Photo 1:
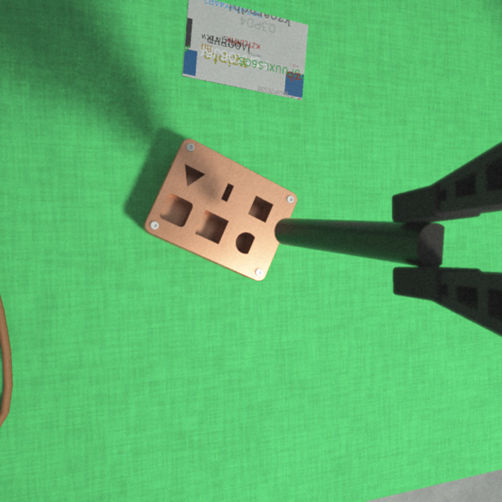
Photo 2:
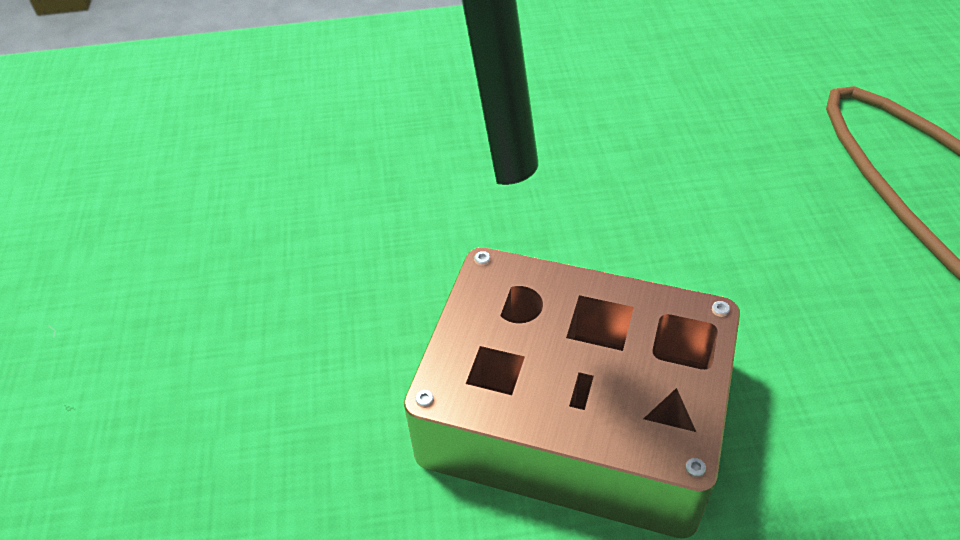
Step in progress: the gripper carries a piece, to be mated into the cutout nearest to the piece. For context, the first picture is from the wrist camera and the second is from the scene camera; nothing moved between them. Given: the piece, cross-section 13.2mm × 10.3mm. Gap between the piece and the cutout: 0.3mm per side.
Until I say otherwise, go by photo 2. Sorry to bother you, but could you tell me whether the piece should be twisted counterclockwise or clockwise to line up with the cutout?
Clockwise
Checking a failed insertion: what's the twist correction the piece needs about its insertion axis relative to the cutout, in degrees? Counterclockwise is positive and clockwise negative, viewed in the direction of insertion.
-24°
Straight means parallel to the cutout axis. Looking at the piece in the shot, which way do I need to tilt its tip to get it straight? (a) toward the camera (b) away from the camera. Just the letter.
b
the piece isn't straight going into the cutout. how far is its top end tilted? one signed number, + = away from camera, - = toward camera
+3°
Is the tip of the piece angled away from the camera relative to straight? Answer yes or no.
no
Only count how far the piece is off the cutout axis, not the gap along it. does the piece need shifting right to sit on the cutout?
yes
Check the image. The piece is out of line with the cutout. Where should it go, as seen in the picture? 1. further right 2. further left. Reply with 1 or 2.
1
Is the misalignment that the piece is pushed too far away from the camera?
No
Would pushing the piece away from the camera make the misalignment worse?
No
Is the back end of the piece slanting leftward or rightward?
It slants leftward.
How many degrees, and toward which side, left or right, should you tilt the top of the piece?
7 degrees, right
